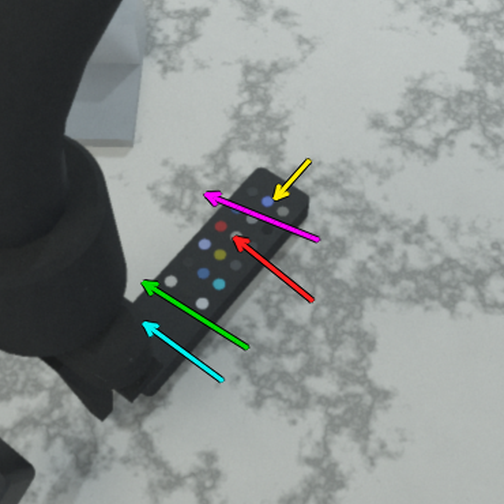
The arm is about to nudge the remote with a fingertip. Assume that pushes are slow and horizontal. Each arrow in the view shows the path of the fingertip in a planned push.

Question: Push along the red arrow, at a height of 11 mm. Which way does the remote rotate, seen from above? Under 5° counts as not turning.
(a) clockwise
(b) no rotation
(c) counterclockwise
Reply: c
